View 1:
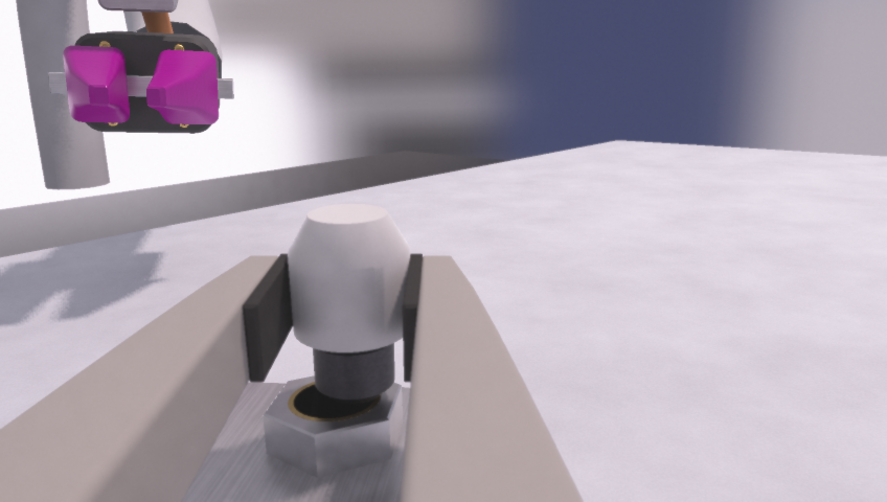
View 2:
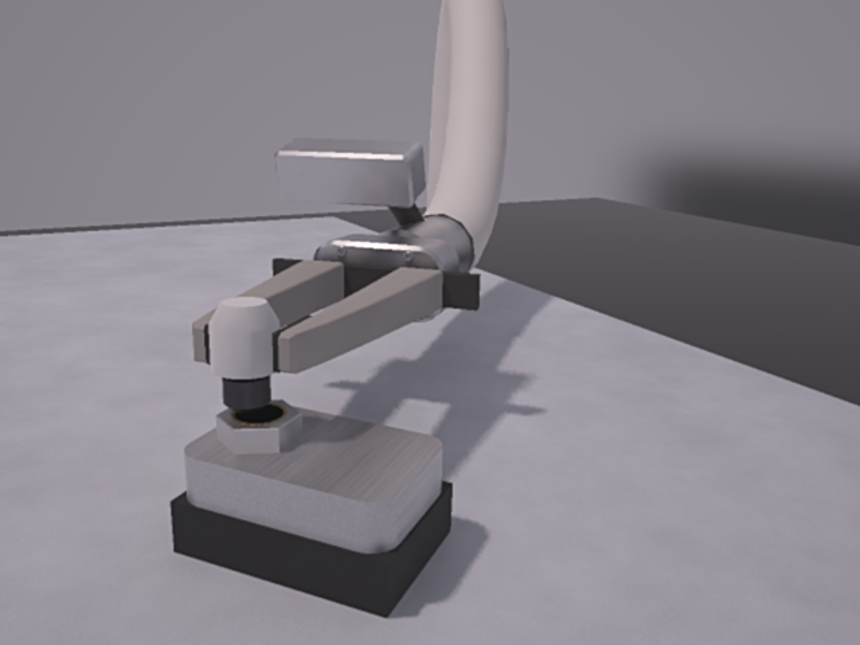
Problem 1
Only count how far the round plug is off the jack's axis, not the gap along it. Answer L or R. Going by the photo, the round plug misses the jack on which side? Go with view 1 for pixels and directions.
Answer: R
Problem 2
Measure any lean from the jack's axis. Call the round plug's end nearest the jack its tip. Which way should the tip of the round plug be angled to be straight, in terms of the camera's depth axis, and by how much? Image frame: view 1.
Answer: Toward the camera, 3°
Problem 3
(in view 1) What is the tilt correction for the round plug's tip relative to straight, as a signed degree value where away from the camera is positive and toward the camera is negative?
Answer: -3°
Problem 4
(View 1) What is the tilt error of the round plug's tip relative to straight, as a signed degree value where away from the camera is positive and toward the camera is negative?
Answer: +3°
